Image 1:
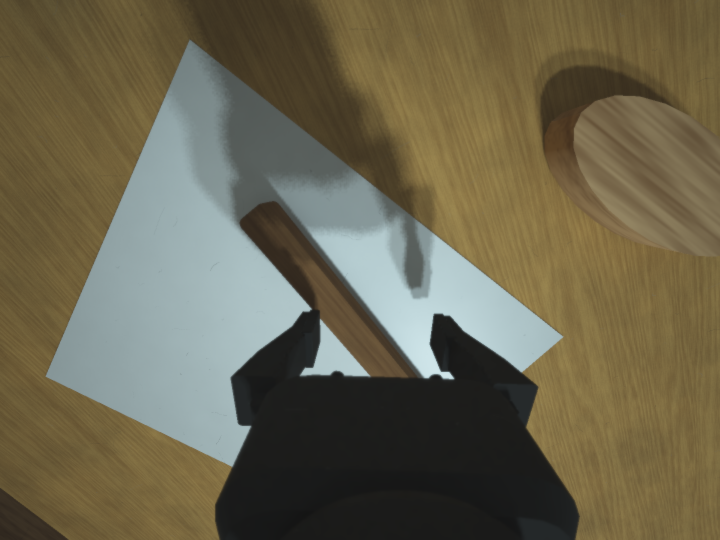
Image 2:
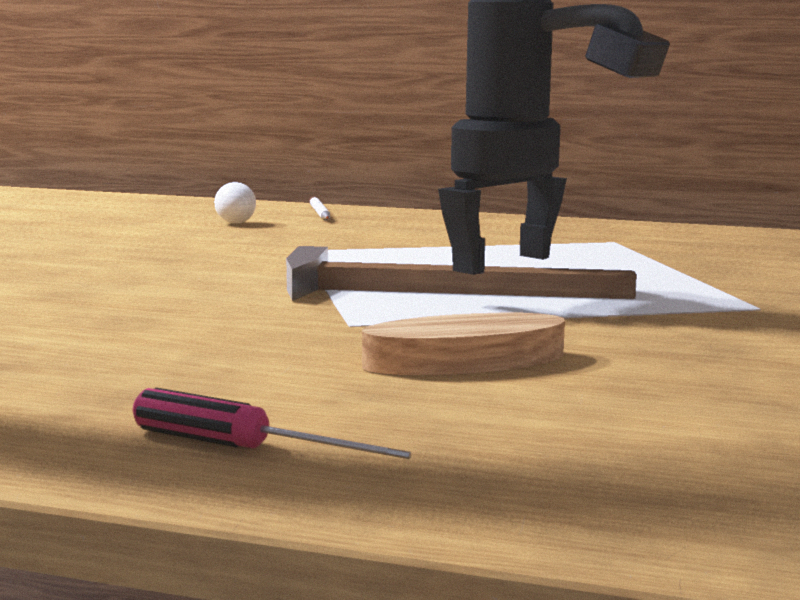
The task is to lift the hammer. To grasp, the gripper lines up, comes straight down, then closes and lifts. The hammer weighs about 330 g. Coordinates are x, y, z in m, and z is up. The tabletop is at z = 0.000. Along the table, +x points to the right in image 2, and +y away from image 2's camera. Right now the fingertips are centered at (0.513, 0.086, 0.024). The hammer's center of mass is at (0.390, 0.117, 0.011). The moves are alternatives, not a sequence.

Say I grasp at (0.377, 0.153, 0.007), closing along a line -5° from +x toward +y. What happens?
It's held firmly, and lifts cleanly.

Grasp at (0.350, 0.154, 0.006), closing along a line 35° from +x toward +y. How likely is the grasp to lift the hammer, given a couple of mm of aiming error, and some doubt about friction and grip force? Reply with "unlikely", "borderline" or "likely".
unlikely

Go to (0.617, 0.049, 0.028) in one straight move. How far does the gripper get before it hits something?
All the way

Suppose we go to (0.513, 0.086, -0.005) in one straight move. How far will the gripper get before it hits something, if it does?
About 0.007 m

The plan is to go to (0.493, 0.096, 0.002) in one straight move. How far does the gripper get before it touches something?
About 0.010 m

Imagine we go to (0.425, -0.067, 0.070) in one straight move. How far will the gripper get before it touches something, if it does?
All the way

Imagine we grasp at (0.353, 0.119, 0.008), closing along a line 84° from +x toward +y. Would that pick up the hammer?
No.

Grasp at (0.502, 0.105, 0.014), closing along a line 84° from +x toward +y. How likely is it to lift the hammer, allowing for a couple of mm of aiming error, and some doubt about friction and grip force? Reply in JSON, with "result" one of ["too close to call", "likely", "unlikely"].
{"result": "too close to call"}

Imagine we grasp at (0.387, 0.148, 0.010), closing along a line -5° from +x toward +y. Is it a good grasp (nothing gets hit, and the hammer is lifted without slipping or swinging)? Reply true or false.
true

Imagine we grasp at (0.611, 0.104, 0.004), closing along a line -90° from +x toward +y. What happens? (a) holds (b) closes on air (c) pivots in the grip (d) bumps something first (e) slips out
c

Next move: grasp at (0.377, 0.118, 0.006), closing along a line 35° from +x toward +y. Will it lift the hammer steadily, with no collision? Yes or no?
Yes
